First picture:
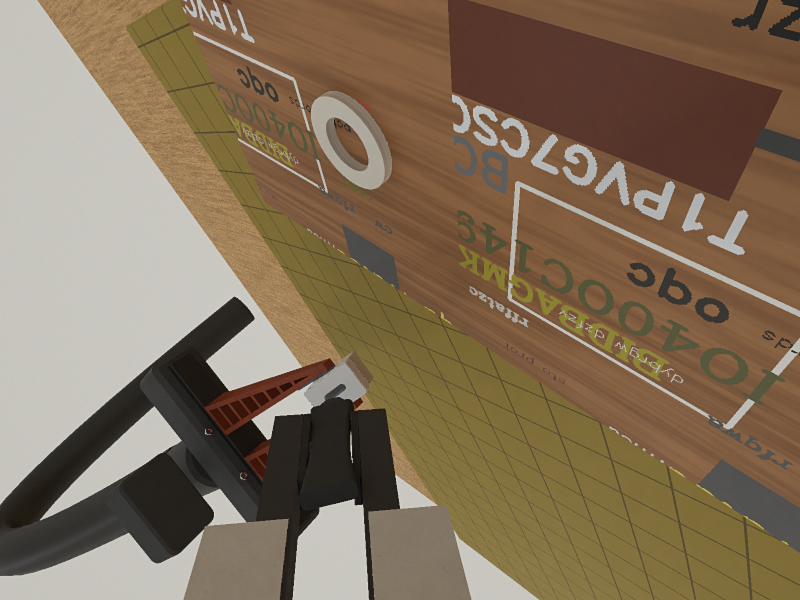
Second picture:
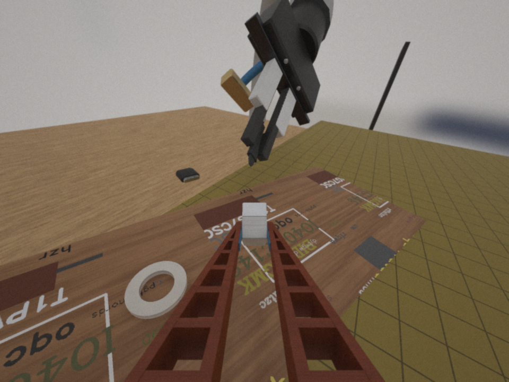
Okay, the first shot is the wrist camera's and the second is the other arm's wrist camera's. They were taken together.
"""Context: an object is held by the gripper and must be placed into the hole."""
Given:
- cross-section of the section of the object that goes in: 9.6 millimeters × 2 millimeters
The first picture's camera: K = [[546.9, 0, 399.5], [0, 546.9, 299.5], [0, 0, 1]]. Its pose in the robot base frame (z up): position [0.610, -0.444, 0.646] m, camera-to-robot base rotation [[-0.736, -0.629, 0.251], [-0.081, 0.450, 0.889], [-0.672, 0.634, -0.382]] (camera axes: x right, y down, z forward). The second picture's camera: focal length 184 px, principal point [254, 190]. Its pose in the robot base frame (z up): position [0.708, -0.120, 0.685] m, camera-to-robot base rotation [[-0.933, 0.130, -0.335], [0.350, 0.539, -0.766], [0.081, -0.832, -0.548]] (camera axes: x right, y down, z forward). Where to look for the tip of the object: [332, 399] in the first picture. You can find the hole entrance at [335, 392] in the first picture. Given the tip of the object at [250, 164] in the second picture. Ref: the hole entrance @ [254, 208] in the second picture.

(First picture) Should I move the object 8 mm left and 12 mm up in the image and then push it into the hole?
Not yet. That move goes the wrong way. Swing the object's back end 10° left and 6° up in the image, pivoting on its tip. Turn it 25° counterclockwise, as seen from its back end. Shift the object 8 mm left and 12 mm down in the image. Then slide it straight in.
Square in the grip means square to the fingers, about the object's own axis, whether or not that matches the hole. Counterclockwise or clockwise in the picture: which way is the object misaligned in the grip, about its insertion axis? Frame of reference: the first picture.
counterclockwise
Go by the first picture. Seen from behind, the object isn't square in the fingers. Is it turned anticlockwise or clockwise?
anticlockwise
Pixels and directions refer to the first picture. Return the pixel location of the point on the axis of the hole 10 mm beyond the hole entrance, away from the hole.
[330, 399]
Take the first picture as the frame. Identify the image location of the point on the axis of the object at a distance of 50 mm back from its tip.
[329, 479]
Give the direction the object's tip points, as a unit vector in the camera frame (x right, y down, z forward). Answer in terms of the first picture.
[-0.10, -0.22, 0.97]
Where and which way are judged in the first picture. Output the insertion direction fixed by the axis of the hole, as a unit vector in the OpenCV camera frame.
[0.07, -0.11, 0.99]
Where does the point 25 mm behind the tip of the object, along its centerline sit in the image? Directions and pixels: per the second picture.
[255, 145]
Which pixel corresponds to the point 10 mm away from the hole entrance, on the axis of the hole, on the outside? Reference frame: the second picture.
[254, 196]
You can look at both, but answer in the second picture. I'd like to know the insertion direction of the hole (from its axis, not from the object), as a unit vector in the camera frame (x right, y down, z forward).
[0.00, 0.89, -0.45]
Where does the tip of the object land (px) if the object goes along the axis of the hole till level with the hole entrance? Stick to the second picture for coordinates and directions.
[249, 215]
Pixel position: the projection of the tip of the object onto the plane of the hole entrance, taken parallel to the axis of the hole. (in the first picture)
[354, 366]
